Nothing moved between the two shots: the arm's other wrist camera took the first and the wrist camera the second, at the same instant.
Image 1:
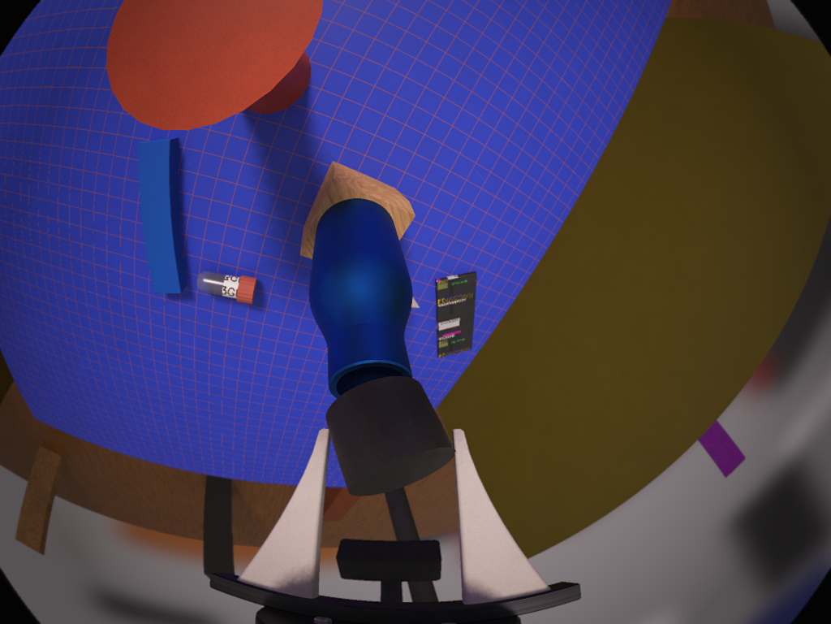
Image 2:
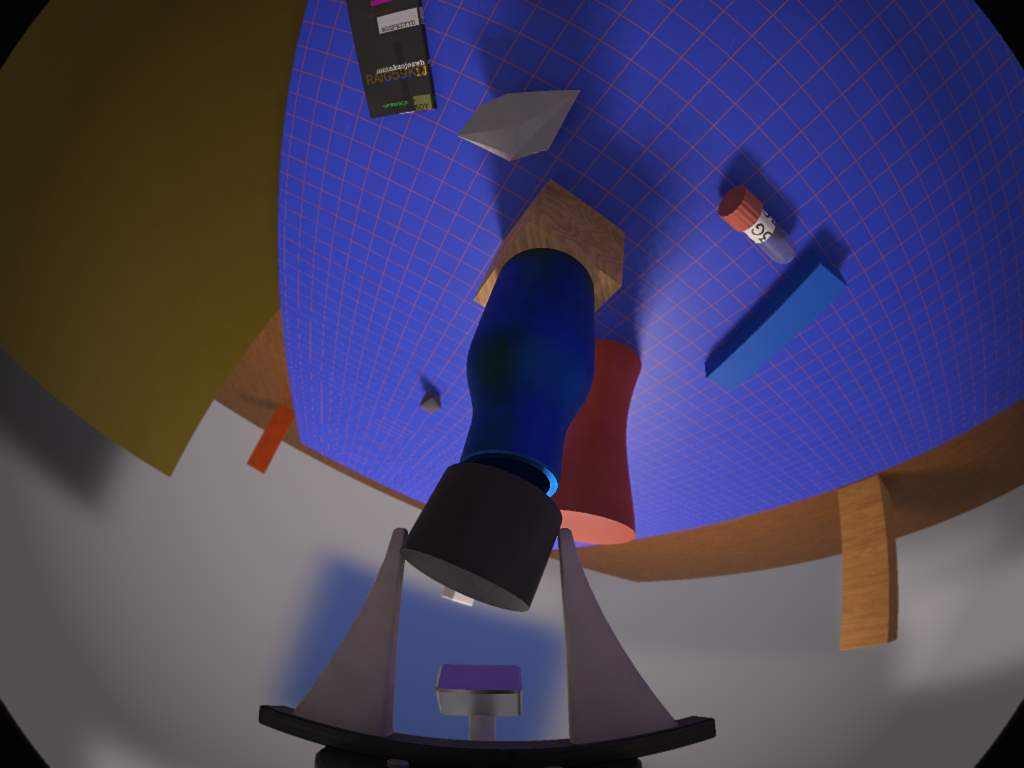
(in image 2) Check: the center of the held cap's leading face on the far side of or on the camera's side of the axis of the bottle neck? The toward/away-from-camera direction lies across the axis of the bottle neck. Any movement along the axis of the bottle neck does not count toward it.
camera's side

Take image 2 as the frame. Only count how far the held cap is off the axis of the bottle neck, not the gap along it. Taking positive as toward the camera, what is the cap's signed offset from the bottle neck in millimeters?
+1.8 mm

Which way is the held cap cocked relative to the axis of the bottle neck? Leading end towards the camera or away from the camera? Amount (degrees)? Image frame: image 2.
1 degree towards

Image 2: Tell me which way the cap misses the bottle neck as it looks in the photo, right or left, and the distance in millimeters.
Left, 0.7 millimeters

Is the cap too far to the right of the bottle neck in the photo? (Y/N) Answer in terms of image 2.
N

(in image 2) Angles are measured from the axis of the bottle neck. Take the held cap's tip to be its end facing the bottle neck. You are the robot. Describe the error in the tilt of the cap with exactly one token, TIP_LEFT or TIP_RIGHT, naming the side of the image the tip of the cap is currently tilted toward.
TIP_RIGHT
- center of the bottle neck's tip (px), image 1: (371, 386)
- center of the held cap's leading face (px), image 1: (375, 407)
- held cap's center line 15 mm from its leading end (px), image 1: (389, 441)
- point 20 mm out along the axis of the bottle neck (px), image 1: (377, 433)
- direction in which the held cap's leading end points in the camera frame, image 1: [-0.39, -0.66, 0.65]
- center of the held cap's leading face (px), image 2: (501, 500)
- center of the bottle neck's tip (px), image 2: (507, 481)
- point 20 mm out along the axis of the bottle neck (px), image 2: (496, 537)
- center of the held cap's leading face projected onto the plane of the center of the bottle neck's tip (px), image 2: (506, 477)
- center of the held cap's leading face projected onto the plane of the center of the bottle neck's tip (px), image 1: (372, 388)
